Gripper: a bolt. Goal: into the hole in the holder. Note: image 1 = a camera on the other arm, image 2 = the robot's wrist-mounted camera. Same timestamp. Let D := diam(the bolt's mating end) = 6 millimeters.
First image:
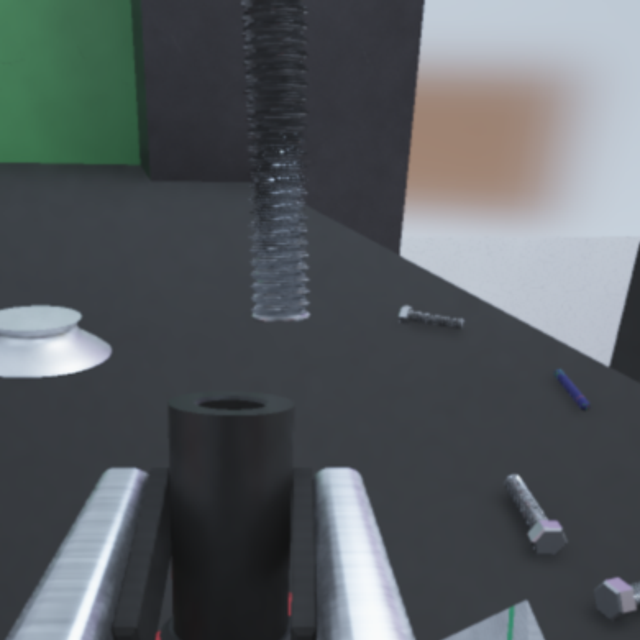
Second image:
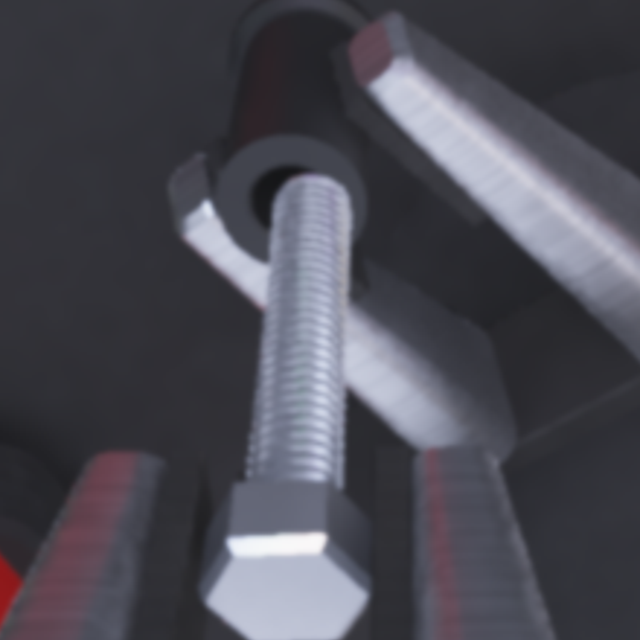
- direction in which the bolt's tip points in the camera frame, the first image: [0.01, 0.93, 0.36]
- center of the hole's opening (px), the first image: (231, 402)
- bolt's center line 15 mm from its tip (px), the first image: (277, 155)
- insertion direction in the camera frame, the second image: [0.03, -0.69, 0.73]
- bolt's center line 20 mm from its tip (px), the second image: (301, 376)
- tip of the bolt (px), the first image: (280, 318)
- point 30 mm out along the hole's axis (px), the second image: (265, 428)
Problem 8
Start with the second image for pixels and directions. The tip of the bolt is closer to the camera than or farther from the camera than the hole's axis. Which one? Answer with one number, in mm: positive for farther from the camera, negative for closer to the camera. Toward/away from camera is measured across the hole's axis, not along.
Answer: -5
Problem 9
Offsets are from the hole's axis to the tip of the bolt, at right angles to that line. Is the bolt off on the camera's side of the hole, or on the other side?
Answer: the camera's side
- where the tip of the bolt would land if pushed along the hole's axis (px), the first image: (278, 399)
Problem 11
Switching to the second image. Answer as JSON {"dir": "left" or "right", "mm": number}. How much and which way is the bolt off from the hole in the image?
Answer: {"dir": "right", "mm": 2}
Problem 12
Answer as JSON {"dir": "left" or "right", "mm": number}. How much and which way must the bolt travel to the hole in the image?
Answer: {"dir": "left", "mm": 2}
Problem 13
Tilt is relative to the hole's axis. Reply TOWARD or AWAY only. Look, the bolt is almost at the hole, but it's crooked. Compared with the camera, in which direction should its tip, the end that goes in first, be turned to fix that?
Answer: AWAY
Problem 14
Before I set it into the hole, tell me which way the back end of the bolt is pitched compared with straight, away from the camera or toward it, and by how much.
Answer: Away from the camera by 4°
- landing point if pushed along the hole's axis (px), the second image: (317, 154)
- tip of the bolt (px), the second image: (313, 205)
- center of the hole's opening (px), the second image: (291, 205)
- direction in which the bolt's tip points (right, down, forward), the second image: [0.02, -0.74, 0.67]
